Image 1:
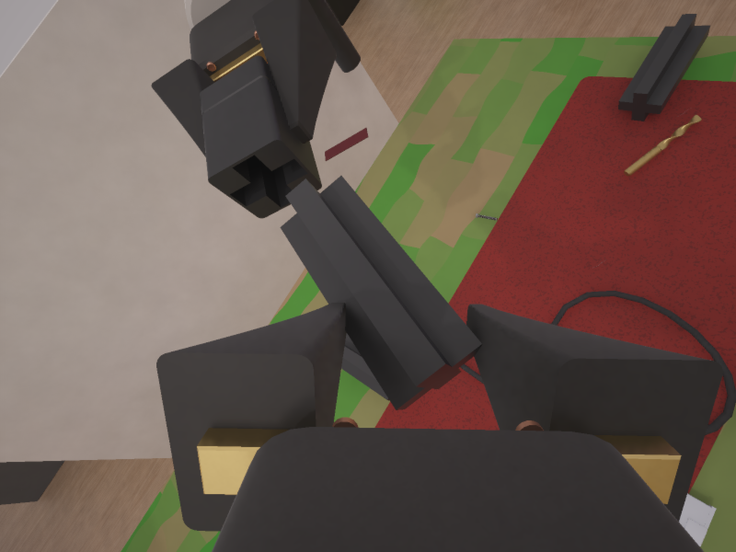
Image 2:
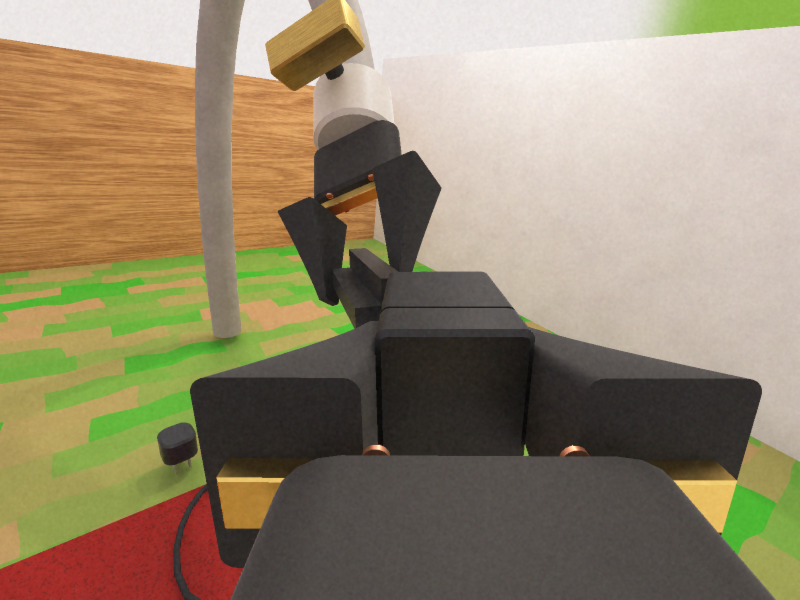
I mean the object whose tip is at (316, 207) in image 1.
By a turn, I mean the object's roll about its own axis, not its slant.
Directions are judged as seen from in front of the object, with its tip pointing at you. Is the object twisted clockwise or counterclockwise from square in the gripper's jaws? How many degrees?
clockwise, 24°

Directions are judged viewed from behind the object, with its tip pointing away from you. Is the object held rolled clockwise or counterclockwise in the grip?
counterclockwise

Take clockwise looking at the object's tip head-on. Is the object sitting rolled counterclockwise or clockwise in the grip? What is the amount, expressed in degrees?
clockwise, 24°

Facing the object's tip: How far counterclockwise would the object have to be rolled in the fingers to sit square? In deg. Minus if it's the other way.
24
